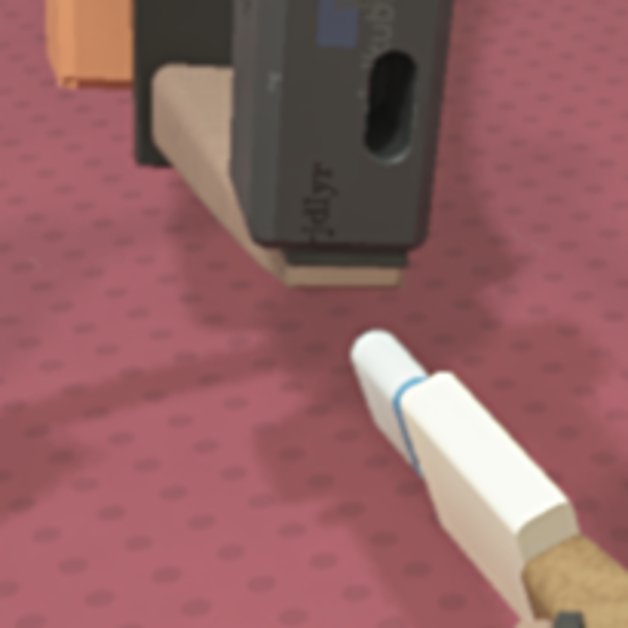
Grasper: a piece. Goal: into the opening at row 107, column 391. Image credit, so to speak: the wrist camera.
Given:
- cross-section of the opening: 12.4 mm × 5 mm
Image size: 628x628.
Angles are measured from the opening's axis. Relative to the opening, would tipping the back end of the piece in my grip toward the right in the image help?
No
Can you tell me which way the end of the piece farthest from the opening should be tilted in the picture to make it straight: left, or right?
Left
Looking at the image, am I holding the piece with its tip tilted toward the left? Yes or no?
Yes
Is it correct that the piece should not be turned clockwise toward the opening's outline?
No
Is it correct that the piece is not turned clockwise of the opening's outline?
Yes
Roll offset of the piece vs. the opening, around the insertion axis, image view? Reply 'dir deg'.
ccw 22.1
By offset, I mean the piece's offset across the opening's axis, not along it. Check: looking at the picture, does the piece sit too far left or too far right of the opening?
Too far left
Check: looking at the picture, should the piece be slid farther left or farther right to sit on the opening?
Farther right
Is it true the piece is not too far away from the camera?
No
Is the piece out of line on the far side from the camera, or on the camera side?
On the far side from the camera, 5 mm.
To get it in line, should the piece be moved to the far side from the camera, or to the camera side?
To the camera side, 5 mm.
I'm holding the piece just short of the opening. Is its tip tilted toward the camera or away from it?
Toward the camera.
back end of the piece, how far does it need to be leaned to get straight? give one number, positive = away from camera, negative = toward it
-7.9°
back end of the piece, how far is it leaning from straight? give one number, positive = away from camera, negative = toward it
+7.9°
